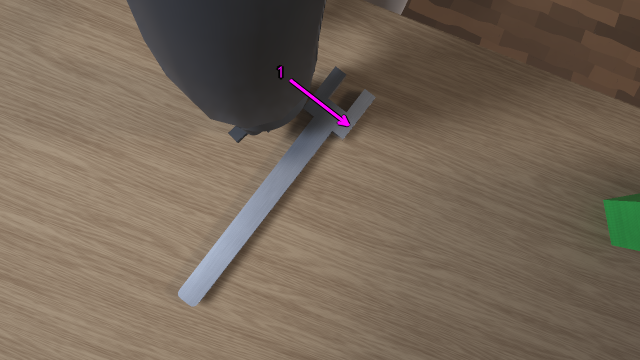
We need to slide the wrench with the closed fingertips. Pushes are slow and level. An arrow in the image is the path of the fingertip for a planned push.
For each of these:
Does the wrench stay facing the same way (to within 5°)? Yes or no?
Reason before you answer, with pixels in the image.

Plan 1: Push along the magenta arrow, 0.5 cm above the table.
Center of mass: (279, 181)
Path: (291, 80) to (347, 124)
Looking along the push, its line passes 8.3 cm left of the center of mass.
Pushing on the left turns it clockwise.
Answer: No
